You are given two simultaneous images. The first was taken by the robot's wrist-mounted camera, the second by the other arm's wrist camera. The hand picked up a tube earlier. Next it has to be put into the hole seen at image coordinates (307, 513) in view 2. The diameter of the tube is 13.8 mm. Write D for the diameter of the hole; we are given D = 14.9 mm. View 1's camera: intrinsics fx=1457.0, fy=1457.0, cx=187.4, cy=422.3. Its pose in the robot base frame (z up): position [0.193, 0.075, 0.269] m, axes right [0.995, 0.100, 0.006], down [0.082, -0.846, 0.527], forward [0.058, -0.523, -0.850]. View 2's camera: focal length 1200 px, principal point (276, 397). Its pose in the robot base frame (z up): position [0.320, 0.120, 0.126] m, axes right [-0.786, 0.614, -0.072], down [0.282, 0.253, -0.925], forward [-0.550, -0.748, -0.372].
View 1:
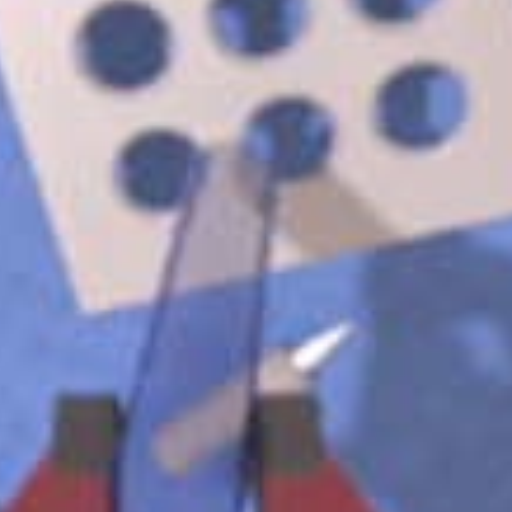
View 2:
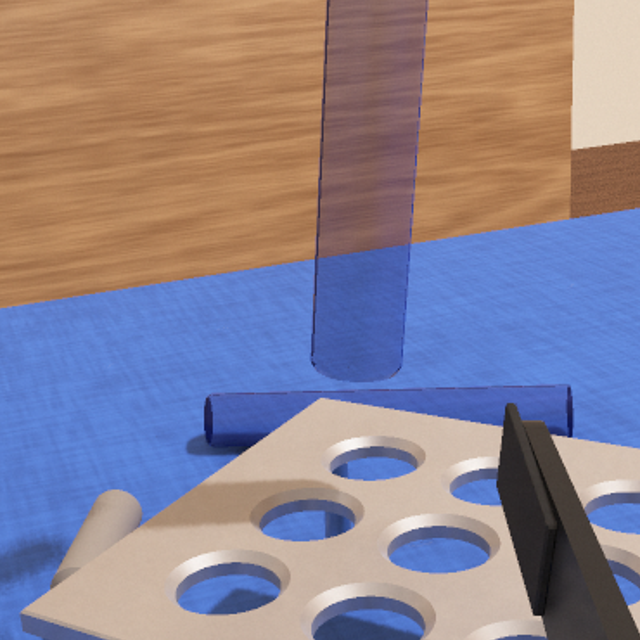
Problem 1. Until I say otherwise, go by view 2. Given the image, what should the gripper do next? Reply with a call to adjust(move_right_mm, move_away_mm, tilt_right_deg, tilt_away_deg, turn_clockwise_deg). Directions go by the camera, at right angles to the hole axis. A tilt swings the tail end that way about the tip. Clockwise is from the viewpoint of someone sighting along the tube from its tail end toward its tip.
adjust(-8.7, -5.7, -6, -2, 0)
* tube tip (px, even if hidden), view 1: (232, 181)
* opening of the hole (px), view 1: (290, 144)
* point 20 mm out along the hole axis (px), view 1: (298, 191)
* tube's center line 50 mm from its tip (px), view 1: (207, 319)
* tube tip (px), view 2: (355, 368)
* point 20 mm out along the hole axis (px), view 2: (298, 392)
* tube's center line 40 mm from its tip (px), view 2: (371, 97)
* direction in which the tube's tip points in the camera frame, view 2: [-0.03, 0.94, 0.35]
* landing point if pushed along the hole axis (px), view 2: (362, 493)
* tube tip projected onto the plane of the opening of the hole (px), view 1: (228, 132)

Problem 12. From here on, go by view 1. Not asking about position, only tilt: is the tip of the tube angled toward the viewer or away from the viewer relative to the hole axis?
away

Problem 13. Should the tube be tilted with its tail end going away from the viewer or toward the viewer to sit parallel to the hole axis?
away
